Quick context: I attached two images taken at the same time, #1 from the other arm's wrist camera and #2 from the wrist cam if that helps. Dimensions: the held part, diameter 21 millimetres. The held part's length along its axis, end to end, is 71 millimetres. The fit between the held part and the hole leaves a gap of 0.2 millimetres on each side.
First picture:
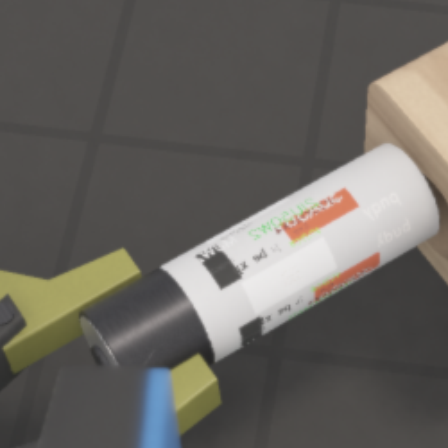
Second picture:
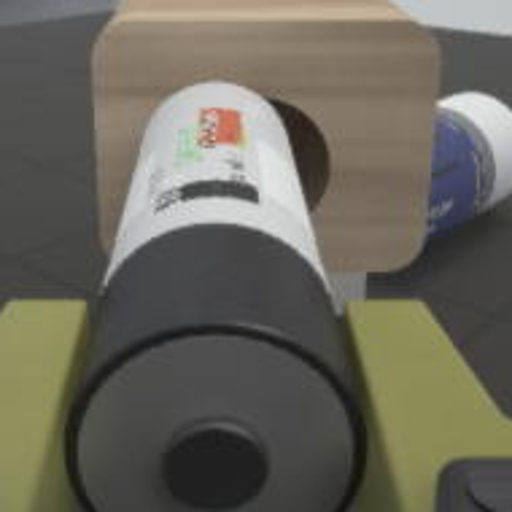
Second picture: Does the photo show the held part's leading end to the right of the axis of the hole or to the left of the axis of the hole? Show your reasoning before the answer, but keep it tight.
Tip at (215, 153), hole at (257, 169)
Gap along the axis ≈ 1.2 mm
Pushed straight in, it lands at (215, 151)
Its miss has a component of 40.1 px left
Scale that way ≈ 6.89 px/mm
Offset = 40.1 / 6.89 = 5.8 mm
Answer: left
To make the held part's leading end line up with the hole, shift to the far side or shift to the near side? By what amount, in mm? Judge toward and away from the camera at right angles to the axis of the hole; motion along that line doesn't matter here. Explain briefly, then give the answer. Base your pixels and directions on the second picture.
The second picture: tip at (215, 153), hole at (257, 169)
The first picture: tip at (409, 189), hole at (431, 214)
Let g be the gap along the axis, d the offset away from the second picture's camera, and s the offset to the right in the second picture
s ≈ -5.8 mm
In the second picture it looks -3.0 mm out along the axis: 0.32 g + 0.95 d + 0.07 s = -3.0
In the first picture it looks 1.2 mm out along the axis: 0.93 g + 0.32 d - 0.19 s = 1.2
Solving: g = 1.2 mm, d = -3.1 mm
Answer: far side, 3.1 mm
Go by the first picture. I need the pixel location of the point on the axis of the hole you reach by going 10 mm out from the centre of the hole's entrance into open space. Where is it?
(390, 238)
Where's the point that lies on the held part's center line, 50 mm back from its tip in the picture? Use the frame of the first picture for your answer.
(197, 309)
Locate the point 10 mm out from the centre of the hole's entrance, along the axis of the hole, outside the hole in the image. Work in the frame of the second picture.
(260, 192)
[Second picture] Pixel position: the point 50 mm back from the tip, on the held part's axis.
(215, 319)
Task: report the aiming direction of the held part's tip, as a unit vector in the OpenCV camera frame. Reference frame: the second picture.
[0.00, -0.36, 0.93]
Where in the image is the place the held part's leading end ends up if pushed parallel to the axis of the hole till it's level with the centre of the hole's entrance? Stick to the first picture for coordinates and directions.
(414, 186)
